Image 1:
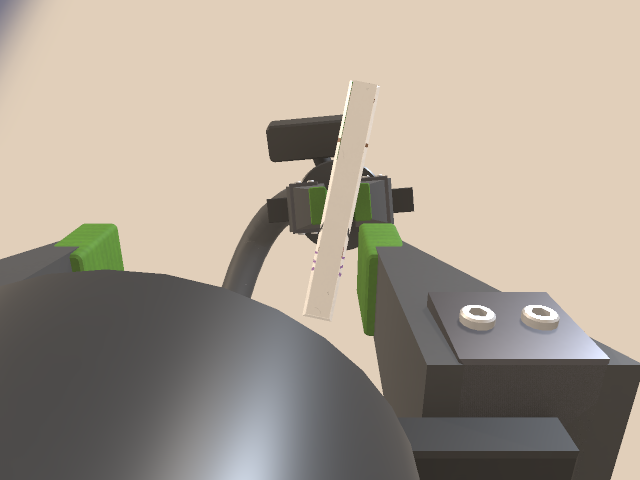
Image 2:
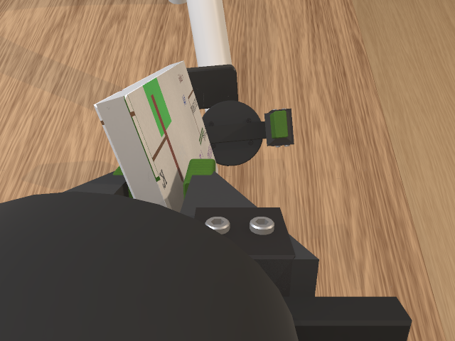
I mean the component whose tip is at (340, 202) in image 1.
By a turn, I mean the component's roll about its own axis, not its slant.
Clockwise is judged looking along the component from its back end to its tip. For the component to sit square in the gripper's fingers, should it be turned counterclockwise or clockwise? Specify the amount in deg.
clockwise, 16°
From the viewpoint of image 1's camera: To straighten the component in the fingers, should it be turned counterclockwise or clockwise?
counterclockwise
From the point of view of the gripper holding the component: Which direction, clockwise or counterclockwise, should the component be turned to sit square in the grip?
clockwise
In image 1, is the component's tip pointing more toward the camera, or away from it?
toward
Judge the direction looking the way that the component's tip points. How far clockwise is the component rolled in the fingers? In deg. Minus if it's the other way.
-16
